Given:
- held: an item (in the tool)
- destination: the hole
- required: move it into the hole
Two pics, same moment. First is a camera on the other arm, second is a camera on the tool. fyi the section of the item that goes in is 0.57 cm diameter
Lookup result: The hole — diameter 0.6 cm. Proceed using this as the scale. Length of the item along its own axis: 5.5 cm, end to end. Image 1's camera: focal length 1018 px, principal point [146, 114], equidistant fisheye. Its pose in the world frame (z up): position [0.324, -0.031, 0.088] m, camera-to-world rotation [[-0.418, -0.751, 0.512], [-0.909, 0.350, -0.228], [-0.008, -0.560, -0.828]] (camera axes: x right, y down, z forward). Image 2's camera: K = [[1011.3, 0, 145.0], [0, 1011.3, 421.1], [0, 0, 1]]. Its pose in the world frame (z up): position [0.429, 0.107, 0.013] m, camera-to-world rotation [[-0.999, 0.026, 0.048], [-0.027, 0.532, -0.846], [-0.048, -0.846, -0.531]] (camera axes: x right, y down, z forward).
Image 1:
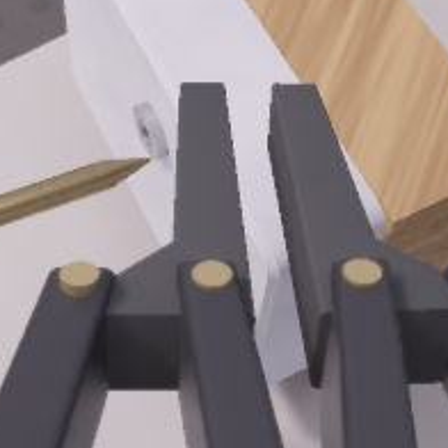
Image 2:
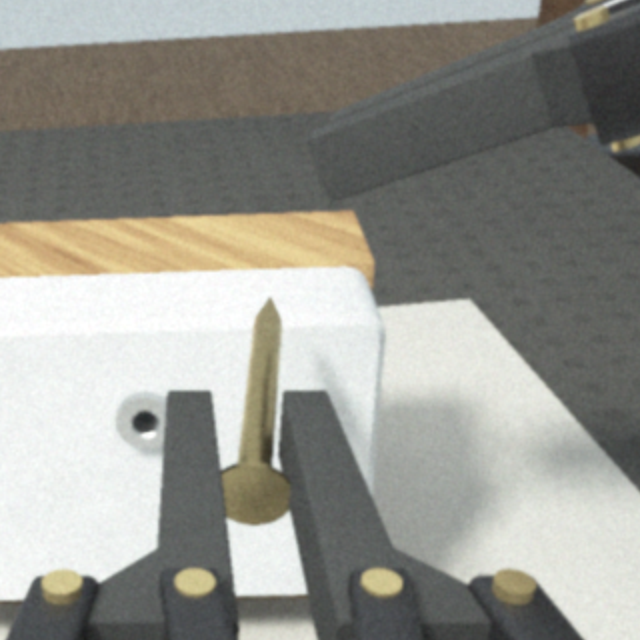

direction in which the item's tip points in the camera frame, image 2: [0.14, -0.64, 0.76]
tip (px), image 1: [150, 159]
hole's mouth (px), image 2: [145, 423]
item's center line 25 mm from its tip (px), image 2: [263, 376]
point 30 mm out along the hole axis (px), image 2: [141, 505]
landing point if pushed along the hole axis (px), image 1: [201, 138]
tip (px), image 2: [270, 298]
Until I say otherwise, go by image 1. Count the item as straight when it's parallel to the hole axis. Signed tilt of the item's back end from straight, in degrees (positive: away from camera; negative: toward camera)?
+10°
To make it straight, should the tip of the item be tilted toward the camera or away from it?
The tip should be tilted 10° away from the camera.
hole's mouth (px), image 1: [145, 133]
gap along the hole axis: 11 mm
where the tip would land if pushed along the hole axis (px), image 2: [266, 275]
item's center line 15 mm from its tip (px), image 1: [73, 185]
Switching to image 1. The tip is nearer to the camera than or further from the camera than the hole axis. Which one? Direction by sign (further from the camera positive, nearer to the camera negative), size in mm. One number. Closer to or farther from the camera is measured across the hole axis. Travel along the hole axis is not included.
-43
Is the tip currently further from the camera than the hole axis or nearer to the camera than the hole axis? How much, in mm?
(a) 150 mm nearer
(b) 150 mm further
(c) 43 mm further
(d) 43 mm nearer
d
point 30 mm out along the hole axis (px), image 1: [22, 181]
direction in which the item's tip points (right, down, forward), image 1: [0.94, -0.32, 0.05]
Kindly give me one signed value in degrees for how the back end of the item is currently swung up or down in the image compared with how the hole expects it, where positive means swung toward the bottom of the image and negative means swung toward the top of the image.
-2°
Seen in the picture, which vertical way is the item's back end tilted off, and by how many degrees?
Up, 2°
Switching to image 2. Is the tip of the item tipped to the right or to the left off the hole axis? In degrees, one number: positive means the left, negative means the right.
-7
